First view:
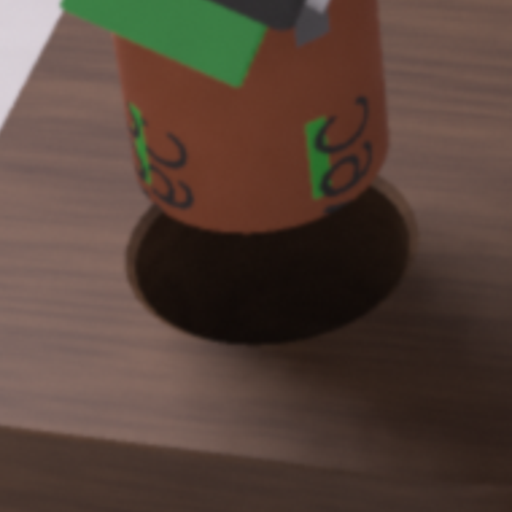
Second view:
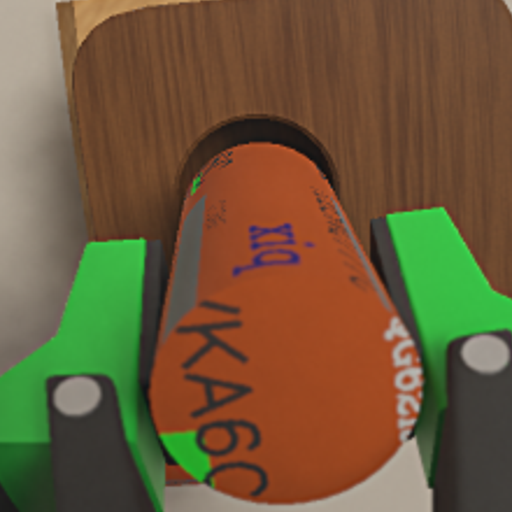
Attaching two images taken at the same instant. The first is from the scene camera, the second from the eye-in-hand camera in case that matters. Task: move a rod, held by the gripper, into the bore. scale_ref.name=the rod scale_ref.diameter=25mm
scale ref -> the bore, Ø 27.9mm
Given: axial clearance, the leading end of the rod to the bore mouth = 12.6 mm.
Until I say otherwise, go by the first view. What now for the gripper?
It's lined up and straight, so push it straight in.

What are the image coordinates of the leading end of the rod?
(260, 149)

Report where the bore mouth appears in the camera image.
(270, 246)

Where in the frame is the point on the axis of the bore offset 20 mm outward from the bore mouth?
(250, 88)

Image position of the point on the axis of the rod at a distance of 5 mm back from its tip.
(255, 108)

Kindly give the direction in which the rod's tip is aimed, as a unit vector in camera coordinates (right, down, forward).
[0.18, 0.69, 0.70]

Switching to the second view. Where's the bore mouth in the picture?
(257, 196)

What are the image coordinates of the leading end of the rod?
(260, 218)

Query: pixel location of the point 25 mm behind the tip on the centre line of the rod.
(268, 272)

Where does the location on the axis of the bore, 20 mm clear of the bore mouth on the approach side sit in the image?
(262, 230)

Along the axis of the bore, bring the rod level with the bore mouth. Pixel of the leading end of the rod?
(257, 198)

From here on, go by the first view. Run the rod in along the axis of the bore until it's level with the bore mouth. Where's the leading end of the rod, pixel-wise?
(273, 246)
